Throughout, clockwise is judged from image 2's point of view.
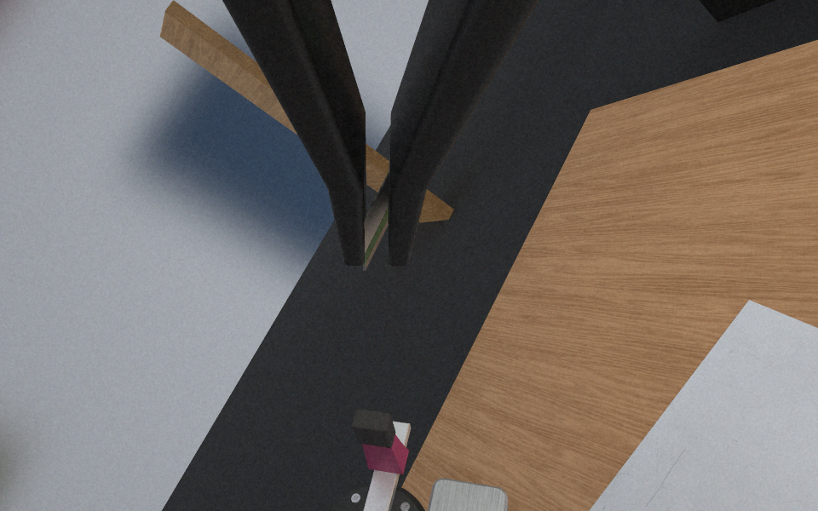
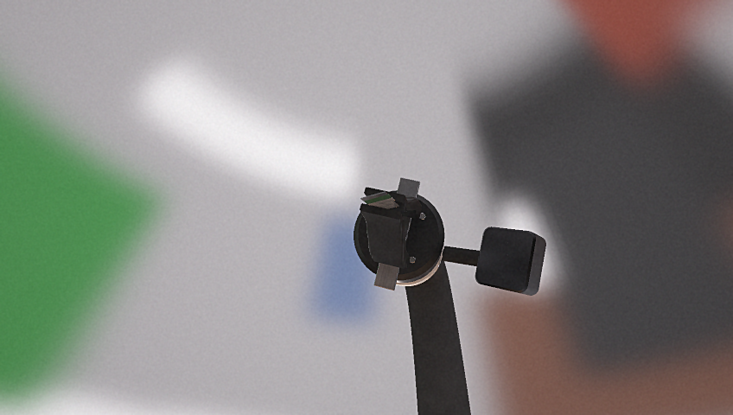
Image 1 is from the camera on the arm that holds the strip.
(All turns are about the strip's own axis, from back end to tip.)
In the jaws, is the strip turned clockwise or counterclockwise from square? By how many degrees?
24° counterclockwise
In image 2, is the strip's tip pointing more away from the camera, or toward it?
toward
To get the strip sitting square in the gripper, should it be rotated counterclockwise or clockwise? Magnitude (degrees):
24° clockwise
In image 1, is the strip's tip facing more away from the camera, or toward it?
away
